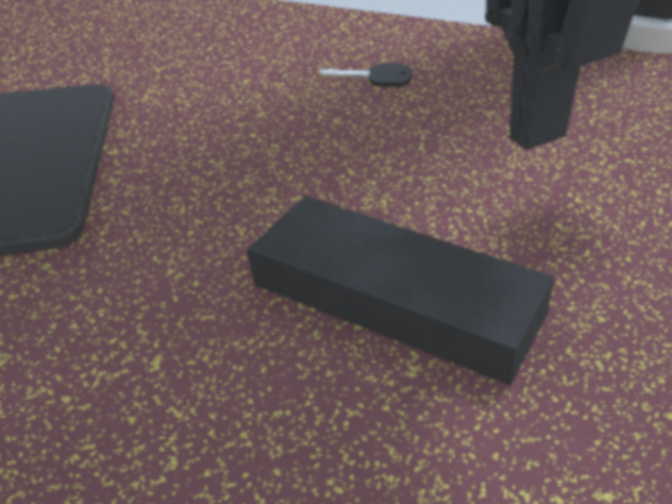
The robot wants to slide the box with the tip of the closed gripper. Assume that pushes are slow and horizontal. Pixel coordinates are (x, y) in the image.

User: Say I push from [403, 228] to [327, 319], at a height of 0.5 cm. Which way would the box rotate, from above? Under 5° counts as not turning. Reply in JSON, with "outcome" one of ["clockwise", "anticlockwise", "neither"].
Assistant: {"outcome": "anticlockwise"}
